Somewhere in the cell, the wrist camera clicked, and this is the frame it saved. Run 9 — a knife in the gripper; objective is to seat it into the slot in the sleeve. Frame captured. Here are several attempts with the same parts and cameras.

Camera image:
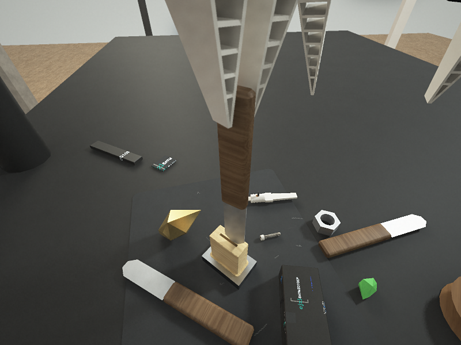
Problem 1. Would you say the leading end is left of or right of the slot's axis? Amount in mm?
right, 5.7 mm

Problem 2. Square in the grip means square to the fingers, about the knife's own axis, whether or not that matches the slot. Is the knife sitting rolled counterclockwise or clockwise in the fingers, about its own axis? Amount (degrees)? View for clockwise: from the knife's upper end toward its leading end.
counterclockwise, 20 degrees

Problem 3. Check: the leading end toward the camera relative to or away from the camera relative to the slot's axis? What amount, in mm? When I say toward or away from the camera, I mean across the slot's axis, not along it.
toward, 2.6 mm

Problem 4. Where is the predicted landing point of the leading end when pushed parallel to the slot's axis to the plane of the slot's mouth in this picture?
(234, 242)

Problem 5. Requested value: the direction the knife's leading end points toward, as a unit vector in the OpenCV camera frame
[0.00, 0.70, 0.71]

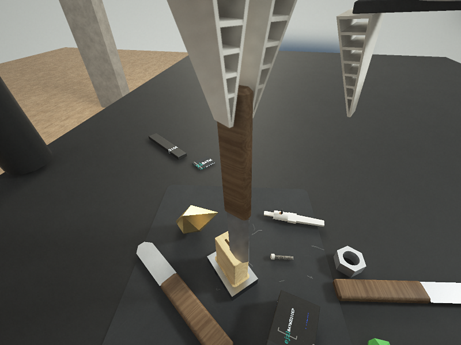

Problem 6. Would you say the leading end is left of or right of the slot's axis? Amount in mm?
right, 7.3 mm

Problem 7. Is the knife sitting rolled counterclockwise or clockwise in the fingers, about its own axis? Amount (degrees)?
counterclockwise, 12 degrees

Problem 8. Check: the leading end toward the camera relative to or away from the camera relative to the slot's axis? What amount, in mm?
toward, 15.3 mm

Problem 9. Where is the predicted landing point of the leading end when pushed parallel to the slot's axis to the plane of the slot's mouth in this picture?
(239, 262)

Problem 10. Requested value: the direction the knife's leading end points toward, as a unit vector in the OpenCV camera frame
[0.04, 0.79, 0.61]

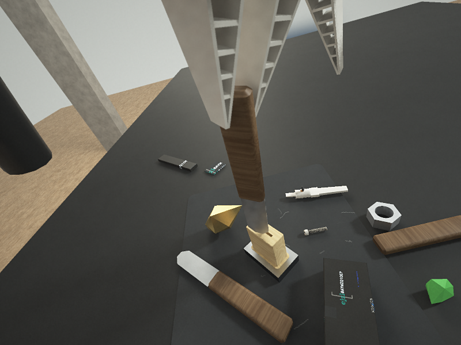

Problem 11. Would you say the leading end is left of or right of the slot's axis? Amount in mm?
left, 4.9 mm

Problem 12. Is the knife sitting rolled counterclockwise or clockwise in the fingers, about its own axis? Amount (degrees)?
counterclockwise, 27 degrees

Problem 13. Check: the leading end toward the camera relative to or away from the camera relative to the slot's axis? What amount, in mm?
toward, 1.5 mm

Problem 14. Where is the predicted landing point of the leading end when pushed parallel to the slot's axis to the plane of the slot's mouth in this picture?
(259, 233)

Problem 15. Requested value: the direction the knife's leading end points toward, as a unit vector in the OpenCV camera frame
[0.18, 0.64, 0.74]
